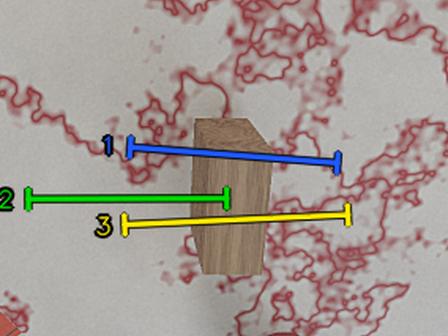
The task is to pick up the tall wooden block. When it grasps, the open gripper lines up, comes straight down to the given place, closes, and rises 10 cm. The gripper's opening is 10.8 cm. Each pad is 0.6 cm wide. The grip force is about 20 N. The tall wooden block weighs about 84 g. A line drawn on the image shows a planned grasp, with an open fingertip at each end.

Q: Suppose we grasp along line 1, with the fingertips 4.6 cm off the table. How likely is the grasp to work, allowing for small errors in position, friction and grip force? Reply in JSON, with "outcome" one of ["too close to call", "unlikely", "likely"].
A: {"outcome": "likely"}
